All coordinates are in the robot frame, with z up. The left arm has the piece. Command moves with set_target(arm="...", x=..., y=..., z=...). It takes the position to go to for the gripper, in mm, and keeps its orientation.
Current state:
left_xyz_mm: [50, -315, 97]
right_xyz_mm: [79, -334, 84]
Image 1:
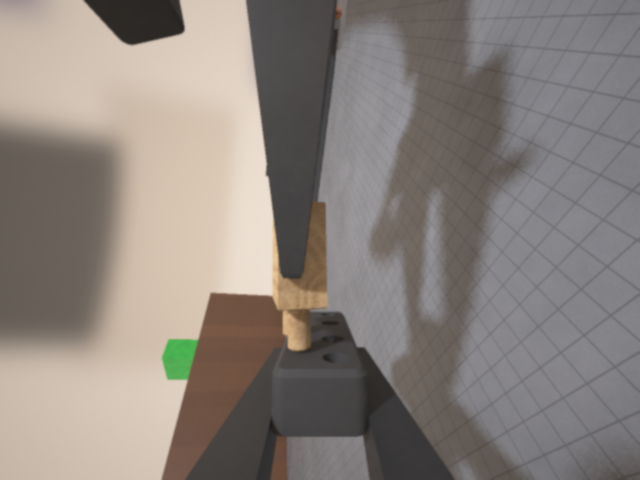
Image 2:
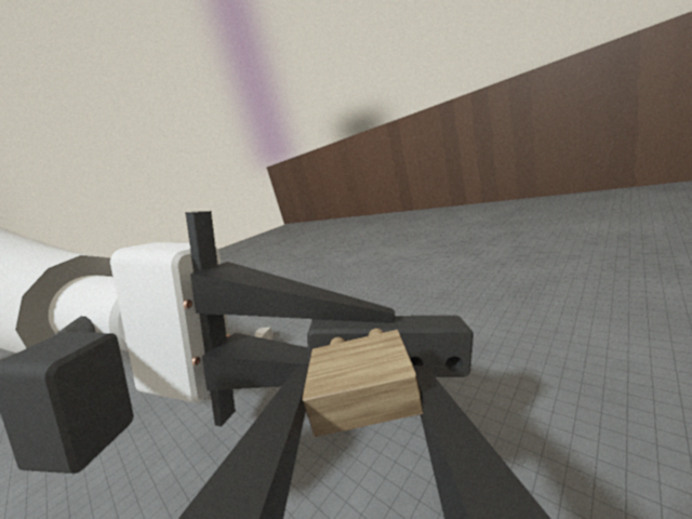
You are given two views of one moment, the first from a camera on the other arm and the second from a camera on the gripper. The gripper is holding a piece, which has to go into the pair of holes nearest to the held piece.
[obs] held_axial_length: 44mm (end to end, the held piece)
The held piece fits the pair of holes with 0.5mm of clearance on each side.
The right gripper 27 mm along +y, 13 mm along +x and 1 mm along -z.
set_target(arm="right", x=92, y=-307, z=83)
